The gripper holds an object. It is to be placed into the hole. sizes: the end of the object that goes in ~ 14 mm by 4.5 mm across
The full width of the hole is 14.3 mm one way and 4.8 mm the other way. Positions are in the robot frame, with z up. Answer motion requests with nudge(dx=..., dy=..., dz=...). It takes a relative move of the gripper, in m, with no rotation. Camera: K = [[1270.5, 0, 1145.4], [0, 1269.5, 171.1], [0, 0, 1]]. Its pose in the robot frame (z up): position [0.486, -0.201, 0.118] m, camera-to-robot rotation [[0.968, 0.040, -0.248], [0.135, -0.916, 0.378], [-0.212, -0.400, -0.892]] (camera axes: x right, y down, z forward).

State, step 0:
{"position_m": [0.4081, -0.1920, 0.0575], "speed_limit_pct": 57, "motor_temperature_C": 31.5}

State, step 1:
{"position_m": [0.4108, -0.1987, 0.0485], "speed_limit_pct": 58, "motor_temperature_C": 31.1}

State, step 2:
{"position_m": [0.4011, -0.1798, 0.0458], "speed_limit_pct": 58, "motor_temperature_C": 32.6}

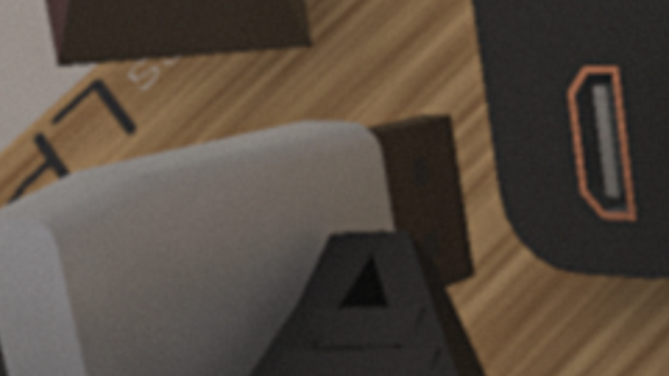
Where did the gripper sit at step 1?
[0.4108, -0.1987, 0.0485]
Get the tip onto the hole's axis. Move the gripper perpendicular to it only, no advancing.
nudge(dx=0.0000, dy=0.0001, dz=0.0001)
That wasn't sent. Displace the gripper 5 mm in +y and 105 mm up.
nudge(dx=0.0000, dy=0.0050, dz=0.1050)
